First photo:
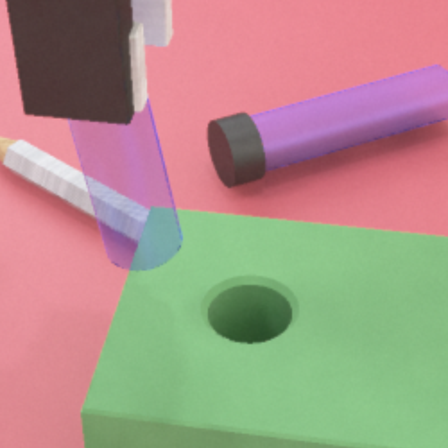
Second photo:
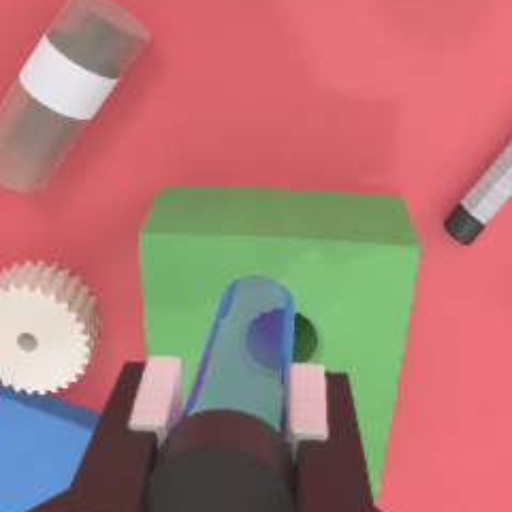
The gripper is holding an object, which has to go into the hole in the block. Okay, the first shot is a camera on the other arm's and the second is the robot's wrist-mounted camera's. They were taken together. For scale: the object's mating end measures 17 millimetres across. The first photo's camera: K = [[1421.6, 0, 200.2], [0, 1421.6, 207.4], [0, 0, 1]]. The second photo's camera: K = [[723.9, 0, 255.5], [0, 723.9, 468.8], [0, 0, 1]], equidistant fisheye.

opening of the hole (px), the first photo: (249,308)
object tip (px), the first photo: (145,247)
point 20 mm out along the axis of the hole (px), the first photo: (249,242)
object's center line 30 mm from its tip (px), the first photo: (116,139)
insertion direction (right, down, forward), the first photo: [0.03, 0.77, 0.64]
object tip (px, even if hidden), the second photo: (257,309)
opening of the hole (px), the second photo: (281,344)
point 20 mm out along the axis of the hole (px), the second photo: (279,387)
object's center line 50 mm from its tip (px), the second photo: (235,419)
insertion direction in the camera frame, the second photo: [0.05, -0.67, 0.74]
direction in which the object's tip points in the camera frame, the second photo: [0.07, -0.55, 0.83]
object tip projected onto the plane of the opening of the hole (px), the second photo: (261,268)
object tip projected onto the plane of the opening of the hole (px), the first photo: (150,315)

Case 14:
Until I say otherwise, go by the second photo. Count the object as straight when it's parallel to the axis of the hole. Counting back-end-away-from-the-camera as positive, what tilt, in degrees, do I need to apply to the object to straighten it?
8 degrees

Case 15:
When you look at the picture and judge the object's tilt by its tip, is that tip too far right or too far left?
The tip is too far right.

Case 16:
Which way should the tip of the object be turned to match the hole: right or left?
Left

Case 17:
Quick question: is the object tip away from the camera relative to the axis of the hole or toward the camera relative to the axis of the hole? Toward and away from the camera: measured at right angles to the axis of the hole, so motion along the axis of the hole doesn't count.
toward

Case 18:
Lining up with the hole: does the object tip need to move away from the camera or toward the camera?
away

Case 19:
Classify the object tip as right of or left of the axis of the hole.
left

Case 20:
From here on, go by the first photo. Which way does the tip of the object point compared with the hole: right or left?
Right

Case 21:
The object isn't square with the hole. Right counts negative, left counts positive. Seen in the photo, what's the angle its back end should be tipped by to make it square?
-8°
